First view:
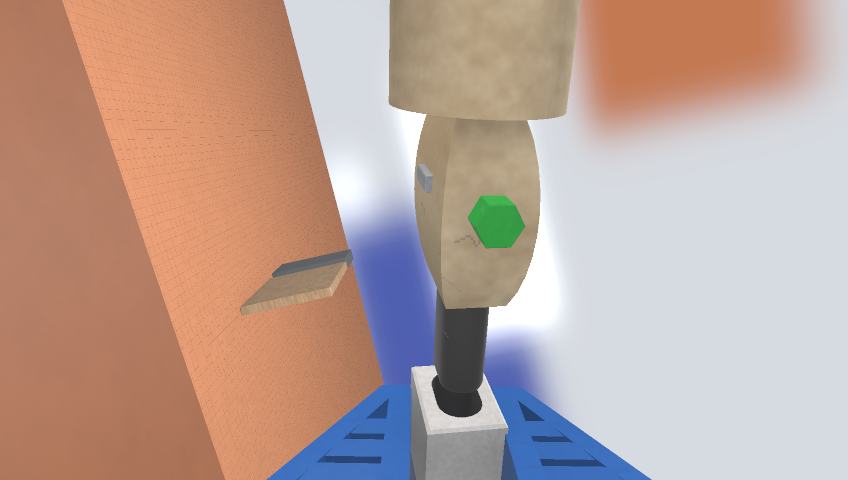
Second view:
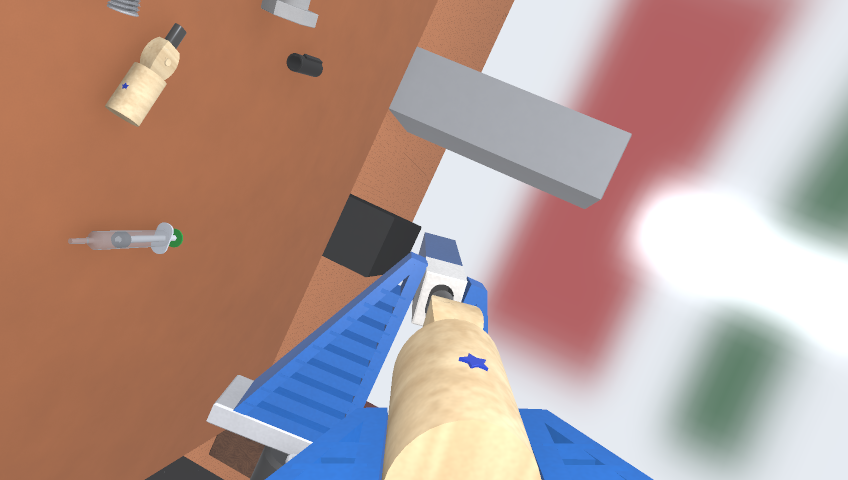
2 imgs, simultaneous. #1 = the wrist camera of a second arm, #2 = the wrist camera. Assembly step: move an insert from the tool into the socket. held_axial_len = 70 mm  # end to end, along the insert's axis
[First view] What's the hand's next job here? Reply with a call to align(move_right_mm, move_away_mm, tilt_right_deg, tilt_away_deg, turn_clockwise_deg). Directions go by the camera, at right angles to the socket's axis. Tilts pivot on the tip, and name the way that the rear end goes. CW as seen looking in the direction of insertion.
align(0.1, 0.1, 0, 0, 0)

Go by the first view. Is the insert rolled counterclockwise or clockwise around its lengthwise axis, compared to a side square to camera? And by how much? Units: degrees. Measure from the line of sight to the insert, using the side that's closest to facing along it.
Counterclockwise, 15°

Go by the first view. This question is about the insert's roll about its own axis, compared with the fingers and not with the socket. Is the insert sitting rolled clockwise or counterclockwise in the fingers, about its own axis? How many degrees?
Clockwise, 15°
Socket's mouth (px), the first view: (456, 393)
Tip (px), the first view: (457, 372)
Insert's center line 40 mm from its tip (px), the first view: (477, 76)
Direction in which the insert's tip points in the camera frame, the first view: [-0.03, 0.93, 0.36]
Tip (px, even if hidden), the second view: (439, 308)
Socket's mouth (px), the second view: (439, 303)
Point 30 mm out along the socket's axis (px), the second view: (444, 353)
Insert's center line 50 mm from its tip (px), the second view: (451, 416)
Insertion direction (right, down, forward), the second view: [-0.01, -0.23, 0.97]
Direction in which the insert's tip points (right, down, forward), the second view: [-0.01, -0.22, 0.97]
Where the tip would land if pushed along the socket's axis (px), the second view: (438, 303)
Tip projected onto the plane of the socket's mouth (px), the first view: (455, 393)
